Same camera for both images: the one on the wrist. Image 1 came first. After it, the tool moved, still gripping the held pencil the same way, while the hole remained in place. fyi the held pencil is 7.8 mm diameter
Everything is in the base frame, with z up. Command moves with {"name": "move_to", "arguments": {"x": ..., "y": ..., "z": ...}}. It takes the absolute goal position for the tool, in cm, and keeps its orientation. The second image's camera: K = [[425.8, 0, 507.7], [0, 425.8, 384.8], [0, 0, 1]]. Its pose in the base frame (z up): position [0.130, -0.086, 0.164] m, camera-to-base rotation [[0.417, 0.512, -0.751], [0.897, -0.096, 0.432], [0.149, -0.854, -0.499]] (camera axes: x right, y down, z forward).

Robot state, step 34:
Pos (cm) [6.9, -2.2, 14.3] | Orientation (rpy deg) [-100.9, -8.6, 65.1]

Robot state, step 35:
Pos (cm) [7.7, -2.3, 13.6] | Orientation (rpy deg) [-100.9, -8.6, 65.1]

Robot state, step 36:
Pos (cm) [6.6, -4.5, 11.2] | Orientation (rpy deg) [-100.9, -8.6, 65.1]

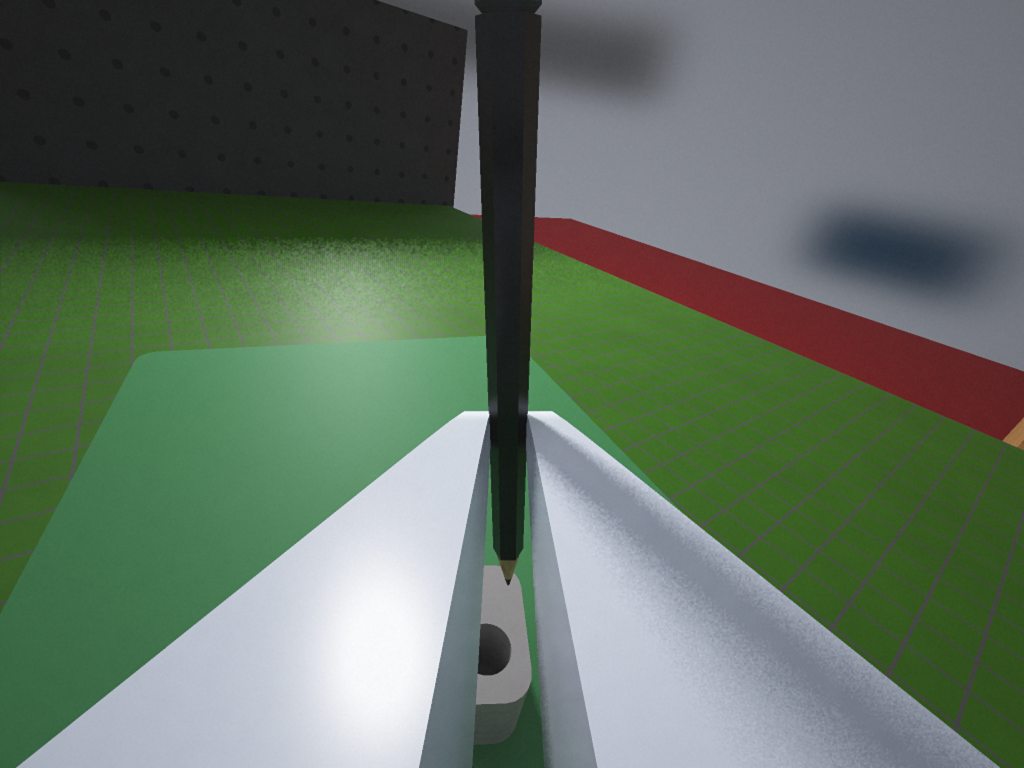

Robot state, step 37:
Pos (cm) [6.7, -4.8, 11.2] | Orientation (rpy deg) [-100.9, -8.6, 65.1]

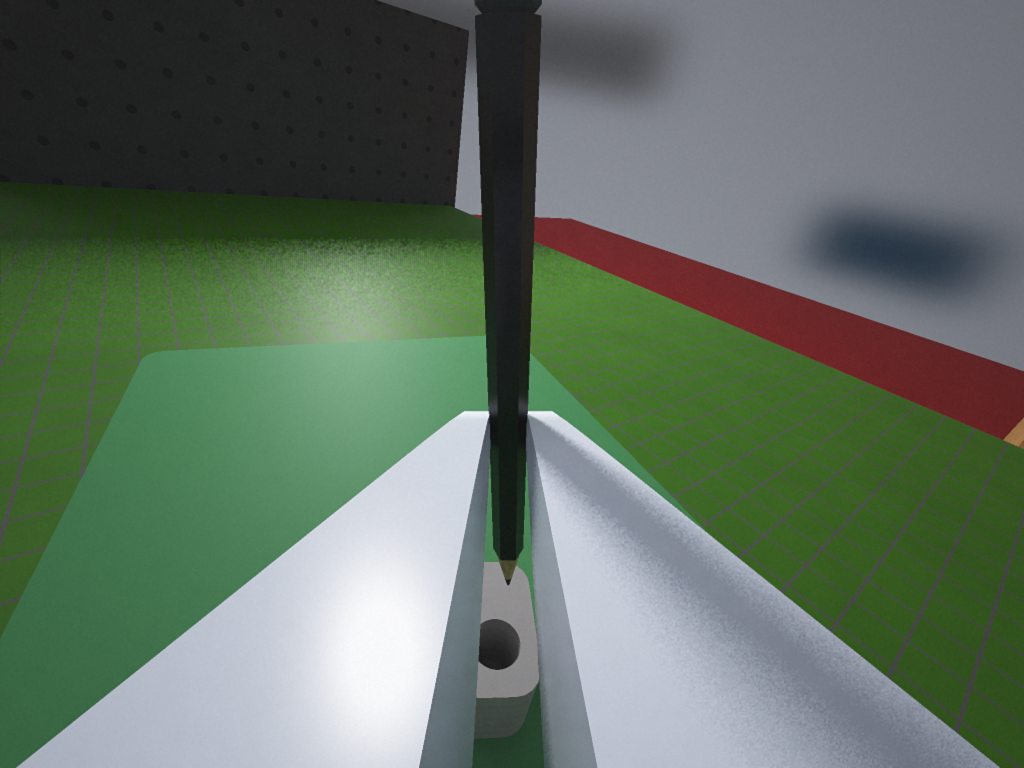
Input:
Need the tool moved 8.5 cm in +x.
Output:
{"name": "move_to", "arguments": {"x": 15.2, "y": -4.8, "z": 11.2}}
